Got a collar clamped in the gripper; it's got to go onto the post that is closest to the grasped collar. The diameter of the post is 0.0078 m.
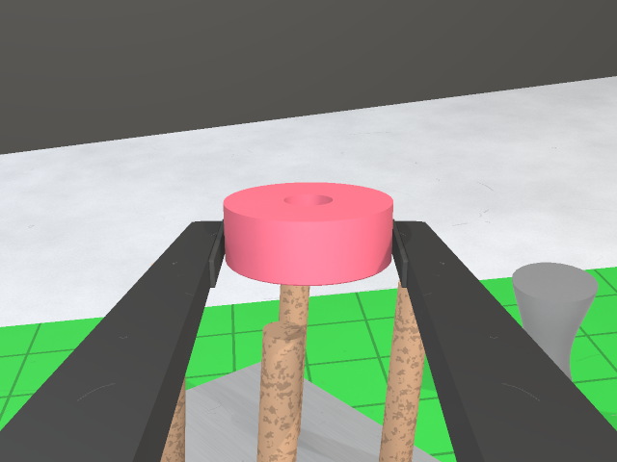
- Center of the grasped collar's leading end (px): [308, 258]
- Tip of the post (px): [283, 330]
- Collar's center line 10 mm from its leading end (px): [308, 202]
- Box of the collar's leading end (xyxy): [225, 235, 391, 286]
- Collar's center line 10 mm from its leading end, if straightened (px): [312, 203]
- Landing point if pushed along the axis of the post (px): [303, 338]
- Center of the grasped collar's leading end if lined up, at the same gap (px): [288, 251]
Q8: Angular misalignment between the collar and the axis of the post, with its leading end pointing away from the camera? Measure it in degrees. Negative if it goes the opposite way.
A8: -3
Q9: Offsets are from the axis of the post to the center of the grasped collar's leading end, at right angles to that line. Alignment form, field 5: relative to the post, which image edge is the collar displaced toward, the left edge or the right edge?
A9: Right edge
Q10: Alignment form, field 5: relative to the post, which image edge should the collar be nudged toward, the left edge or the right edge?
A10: Left edge
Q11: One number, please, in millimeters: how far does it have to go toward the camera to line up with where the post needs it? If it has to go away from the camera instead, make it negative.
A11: -2.6 mm
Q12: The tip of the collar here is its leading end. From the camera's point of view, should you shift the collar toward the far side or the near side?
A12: The far side
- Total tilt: 5°
